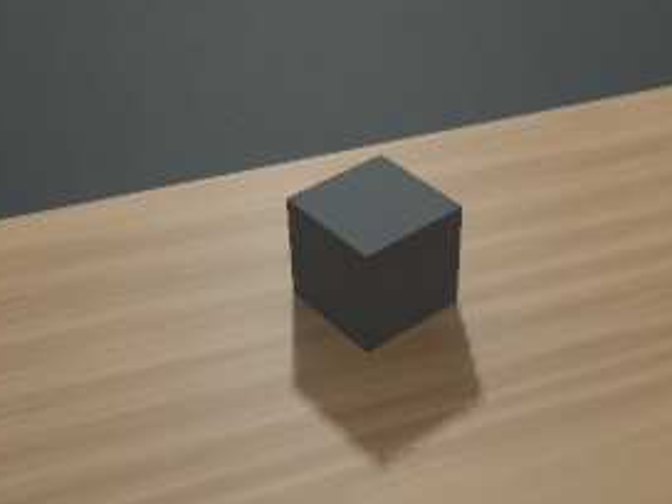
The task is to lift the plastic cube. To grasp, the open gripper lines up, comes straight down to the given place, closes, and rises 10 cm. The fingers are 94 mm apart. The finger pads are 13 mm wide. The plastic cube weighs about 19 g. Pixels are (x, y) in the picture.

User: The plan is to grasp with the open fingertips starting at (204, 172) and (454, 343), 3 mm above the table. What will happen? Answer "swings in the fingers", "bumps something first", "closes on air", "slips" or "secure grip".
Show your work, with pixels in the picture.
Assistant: Way in: clear.
The fingers overlap it by 25 mm from their tips.
Width at the pads: 27 mm
Once gripped, the pads press on it head-on.
Weight: about 19 g
Center of mass: (374, 251), 1 mm horizontally from the middle of where it's gripped
The pads can hold that.
Answer: secure grip
